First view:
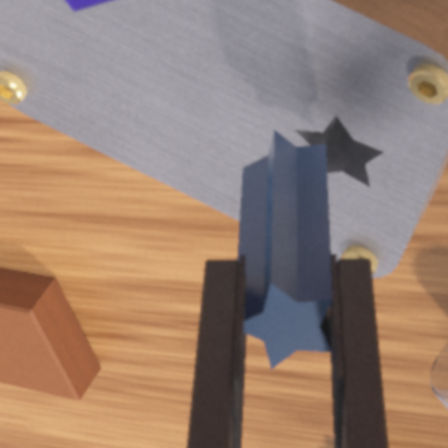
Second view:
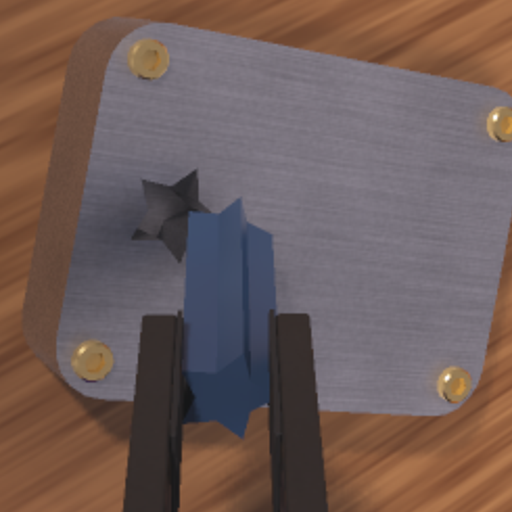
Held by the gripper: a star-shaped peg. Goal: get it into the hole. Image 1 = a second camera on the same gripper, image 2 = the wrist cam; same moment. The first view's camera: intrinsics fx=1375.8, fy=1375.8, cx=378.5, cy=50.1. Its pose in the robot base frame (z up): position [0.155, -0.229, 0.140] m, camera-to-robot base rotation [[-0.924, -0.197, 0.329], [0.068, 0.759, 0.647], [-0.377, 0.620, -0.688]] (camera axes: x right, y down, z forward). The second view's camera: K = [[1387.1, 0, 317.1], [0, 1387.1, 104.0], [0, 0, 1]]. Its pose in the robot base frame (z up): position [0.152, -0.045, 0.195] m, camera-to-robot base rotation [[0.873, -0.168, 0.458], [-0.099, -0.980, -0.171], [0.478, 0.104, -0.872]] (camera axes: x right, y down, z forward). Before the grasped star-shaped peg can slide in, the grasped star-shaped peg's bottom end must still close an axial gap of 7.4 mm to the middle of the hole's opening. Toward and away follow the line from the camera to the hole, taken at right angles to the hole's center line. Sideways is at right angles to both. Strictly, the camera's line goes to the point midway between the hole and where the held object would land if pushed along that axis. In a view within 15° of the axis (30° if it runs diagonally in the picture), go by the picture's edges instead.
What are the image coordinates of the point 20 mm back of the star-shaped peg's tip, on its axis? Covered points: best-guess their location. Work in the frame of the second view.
(226, 315)

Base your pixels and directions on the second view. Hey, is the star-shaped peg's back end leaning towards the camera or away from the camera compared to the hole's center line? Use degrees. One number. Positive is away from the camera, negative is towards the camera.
-14

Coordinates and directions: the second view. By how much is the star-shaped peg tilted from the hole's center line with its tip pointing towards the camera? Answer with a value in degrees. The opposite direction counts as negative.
-14

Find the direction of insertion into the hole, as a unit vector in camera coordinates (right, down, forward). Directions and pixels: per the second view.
[-0.48, -0.10, 0.87]

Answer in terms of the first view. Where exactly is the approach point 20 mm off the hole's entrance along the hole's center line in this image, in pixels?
(280, 253)

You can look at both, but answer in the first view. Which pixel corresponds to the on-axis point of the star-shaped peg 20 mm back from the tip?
(288, 246)

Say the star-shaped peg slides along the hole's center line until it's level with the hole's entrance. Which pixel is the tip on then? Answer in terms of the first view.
(310, 132)

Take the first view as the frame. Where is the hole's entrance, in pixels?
(340, 152)

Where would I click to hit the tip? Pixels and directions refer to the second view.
(226, 234)

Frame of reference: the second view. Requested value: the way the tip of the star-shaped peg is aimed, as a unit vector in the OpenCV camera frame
[-0.06, -0.42, 0.91]

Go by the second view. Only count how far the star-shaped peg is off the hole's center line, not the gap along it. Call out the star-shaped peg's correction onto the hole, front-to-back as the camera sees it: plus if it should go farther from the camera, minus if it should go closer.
-5.1 mm

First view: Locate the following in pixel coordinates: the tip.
(288, 167)

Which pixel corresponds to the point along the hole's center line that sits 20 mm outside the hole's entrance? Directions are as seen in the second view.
(234, 241)

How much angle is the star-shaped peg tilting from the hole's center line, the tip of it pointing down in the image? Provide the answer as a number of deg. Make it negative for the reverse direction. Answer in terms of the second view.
-27

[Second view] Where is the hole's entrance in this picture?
(174, 214)

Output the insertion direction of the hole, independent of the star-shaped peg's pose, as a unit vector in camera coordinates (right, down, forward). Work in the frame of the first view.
[0.38, -0.62, 0.69]

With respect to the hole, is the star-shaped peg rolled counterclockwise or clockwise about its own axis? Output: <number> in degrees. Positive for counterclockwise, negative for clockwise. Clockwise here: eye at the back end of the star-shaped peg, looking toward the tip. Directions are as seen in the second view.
15

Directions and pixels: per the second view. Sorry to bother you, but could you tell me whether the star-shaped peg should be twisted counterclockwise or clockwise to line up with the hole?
Clockwise

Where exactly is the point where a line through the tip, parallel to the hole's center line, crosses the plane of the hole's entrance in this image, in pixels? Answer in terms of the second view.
(204, 225)

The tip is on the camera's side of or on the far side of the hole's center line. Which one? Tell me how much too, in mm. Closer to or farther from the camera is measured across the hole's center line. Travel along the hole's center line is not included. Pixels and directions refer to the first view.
0.3 mm to the camera's side

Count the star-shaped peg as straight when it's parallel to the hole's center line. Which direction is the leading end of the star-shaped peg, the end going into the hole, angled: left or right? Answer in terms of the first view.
left

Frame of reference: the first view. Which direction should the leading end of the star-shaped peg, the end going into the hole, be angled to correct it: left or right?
right
